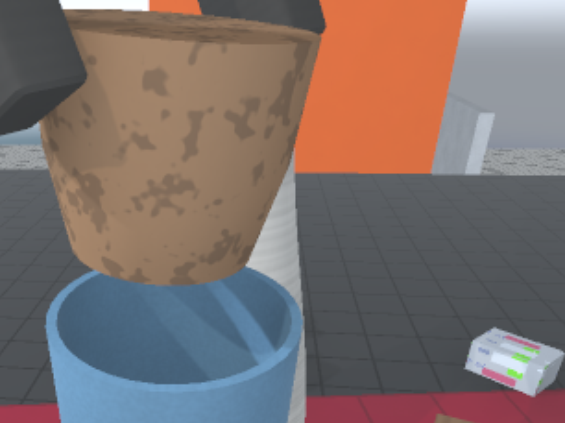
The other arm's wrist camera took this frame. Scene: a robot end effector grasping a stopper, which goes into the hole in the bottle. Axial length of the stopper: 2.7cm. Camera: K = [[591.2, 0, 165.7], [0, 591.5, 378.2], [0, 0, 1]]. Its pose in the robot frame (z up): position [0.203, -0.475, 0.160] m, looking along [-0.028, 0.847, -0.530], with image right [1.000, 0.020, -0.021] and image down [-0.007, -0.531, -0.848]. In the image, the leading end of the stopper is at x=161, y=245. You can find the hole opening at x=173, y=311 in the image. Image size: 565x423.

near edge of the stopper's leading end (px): x=161, y=285
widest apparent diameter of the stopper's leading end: 178 px
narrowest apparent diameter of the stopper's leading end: 71 px

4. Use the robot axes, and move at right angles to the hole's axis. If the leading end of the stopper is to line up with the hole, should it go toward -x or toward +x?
+x
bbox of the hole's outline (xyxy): [56, 259, 291, 383]

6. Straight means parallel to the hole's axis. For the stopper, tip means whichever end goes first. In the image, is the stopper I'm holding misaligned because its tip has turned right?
No
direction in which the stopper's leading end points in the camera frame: [-0.06, 0.81, 0.58]

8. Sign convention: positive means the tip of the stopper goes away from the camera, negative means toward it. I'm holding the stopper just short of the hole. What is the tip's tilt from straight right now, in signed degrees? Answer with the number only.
-2.5

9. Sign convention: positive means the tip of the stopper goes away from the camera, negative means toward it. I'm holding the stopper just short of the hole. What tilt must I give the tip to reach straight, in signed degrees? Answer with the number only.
2.5
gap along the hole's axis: 6.9 mm
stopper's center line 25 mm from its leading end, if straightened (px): x=157, y=44
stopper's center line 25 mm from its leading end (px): x=173, y=44

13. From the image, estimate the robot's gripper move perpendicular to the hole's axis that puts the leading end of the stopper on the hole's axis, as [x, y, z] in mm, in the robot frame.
[1.8, -6.6, -0.7]
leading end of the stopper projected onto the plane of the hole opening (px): x=161, y=288

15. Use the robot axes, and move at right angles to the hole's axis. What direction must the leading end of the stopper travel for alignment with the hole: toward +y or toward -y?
-y
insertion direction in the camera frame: [0.01, 0.79, 0.62]

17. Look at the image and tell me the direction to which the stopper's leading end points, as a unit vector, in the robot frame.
[-0.09, 0.06, -0.99]

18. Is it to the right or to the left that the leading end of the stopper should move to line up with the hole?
right

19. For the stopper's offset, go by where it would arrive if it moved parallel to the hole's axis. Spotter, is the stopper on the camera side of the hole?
No
